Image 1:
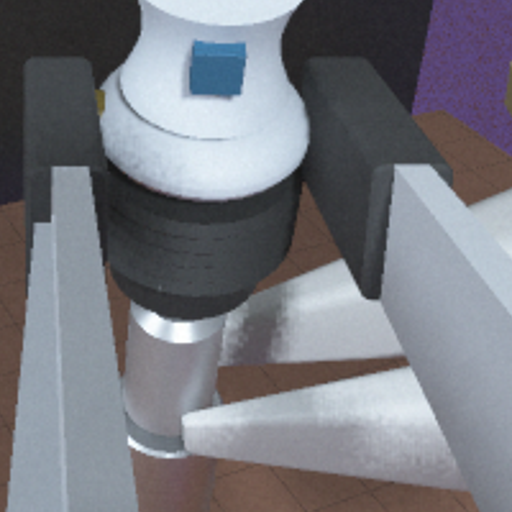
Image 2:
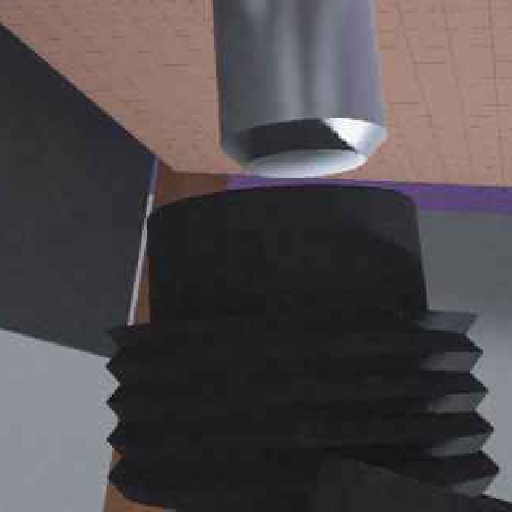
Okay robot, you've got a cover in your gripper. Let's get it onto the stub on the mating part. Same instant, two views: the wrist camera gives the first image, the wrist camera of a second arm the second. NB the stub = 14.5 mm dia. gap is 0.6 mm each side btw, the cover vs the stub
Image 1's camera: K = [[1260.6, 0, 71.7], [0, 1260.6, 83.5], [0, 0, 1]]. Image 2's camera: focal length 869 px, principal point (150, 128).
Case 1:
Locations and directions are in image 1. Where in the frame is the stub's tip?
(179, 296)
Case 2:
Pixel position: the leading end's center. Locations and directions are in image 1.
(183, 262)
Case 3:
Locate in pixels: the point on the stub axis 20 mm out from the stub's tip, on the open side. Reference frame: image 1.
(191, 199)
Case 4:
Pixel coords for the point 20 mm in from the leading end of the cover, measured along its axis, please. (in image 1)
(195, 163)
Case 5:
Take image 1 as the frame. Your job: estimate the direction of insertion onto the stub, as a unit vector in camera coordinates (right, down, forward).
[-0.03, 0.78, 0.63]
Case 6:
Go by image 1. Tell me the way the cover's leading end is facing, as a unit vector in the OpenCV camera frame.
[-0.03, 0.78, 0.63]
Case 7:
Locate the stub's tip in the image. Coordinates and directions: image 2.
(304, 164)
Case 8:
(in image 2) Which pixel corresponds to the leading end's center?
(277, 212)
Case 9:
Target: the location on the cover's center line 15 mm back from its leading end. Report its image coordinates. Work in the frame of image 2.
(291, 396)
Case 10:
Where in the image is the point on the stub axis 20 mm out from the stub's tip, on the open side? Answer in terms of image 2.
(325, 404)
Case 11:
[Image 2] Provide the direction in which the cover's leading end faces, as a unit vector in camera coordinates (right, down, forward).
[-0.03, -0.96, 0.28]
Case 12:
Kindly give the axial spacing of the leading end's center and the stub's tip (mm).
4.2 mm
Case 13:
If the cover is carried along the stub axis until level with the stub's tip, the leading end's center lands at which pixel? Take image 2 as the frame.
(274, 163)
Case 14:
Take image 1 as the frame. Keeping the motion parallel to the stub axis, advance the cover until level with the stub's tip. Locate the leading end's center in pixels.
(181, 282)
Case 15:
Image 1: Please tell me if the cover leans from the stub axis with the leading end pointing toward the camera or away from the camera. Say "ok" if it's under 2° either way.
ok
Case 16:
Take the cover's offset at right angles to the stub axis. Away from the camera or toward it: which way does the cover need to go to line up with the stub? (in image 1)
toward
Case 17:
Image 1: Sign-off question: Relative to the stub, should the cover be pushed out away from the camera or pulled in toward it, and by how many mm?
In toward the camera, 2.8 mm
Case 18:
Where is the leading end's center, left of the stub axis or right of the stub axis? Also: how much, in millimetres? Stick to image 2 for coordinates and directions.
Left, 2.6 mm
